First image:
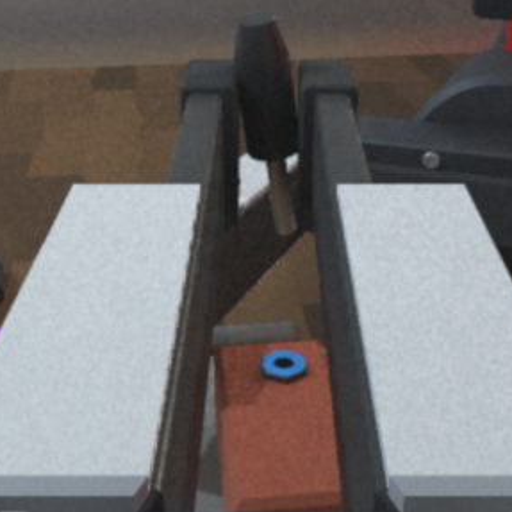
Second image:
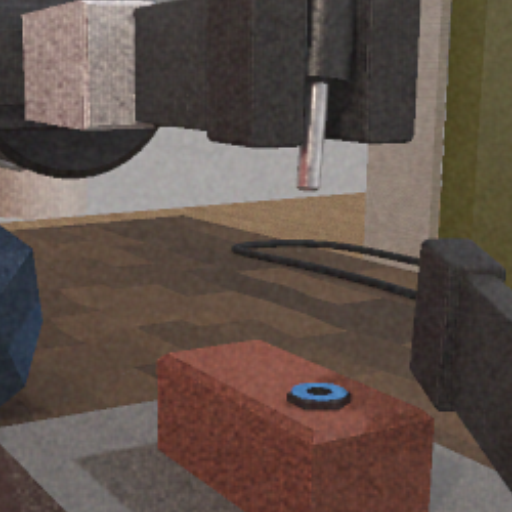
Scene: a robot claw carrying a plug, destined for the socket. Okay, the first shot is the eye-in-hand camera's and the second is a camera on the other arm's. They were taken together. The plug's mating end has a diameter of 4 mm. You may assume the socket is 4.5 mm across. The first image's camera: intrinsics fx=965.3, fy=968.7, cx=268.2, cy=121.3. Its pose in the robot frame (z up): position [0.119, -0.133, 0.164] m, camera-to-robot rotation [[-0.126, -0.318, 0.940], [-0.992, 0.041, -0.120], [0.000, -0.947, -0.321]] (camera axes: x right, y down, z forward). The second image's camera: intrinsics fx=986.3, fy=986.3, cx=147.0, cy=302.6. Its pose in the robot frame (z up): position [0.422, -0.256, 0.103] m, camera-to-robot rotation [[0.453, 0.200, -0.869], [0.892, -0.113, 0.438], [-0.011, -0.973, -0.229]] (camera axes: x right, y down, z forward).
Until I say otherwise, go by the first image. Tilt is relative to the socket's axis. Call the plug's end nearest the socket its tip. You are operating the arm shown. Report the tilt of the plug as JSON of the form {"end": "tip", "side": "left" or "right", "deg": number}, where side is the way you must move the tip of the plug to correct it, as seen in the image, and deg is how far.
{"end": "tip", "side": "left", "deg": 7}
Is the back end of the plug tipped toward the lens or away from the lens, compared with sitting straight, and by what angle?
Toward the lens, 6°
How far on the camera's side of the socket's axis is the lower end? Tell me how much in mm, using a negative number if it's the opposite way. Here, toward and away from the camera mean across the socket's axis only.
+5.5
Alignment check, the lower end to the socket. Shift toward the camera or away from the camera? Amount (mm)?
5.5 mm away
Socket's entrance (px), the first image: [283, 363]
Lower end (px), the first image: [286, 231]
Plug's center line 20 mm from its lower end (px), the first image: [272, 139]
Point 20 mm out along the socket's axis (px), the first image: [284, 278]
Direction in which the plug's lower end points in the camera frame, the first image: [0.13, 0.90, 0.42]
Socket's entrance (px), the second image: [319, 391]
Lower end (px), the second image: [307, 190]
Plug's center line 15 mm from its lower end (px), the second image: [315, 99]
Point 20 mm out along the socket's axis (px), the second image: [322, 274]
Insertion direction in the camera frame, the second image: [0.01, 0.97, 0.23]
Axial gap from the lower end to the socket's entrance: 33.2 mm
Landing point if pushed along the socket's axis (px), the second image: [302, 382]
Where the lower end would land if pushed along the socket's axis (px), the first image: [285, 378]
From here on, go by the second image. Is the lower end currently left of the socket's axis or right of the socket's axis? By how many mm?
2.9 mm left
